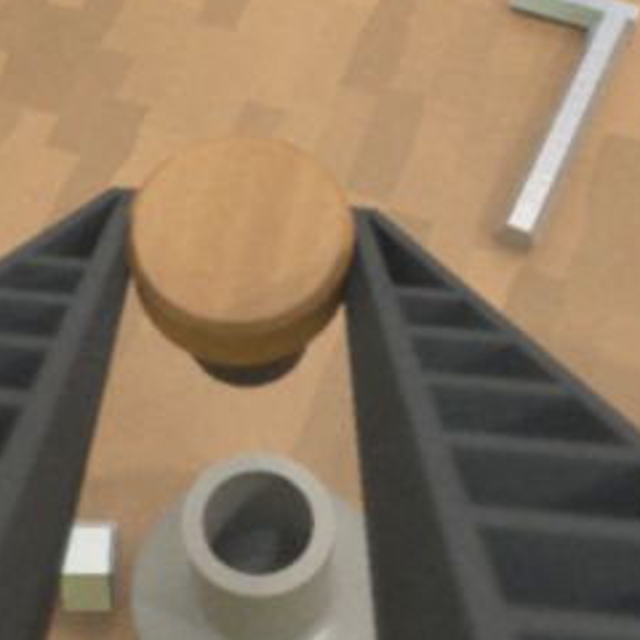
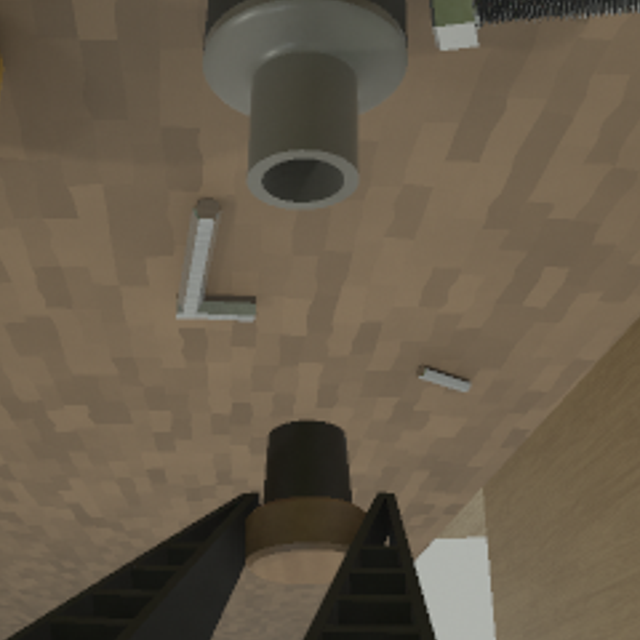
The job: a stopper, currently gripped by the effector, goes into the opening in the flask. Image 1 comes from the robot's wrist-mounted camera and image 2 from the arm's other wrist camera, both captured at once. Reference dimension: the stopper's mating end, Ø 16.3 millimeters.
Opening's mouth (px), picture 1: (257, 521)
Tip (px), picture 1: (247, 329)
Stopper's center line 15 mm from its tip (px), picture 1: (242, 273)
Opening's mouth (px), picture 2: (302, 181)
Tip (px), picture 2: (307, 437)
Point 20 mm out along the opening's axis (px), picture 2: (302, 266)
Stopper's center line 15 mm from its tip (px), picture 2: (307, 512)
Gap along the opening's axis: 55.1 mm
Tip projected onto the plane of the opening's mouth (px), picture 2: (304, 184)
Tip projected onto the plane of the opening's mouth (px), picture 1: (257, 513)

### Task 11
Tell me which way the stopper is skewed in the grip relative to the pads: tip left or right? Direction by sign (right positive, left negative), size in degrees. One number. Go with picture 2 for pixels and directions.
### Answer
-5.4

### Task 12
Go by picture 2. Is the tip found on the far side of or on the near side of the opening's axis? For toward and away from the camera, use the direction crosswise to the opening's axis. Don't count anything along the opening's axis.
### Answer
Far side

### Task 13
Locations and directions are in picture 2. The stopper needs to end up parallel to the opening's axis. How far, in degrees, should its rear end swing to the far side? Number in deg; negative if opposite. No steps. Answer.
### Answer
6.9

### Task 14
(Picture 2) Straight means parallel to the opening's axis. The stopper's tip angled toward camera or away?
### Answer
away
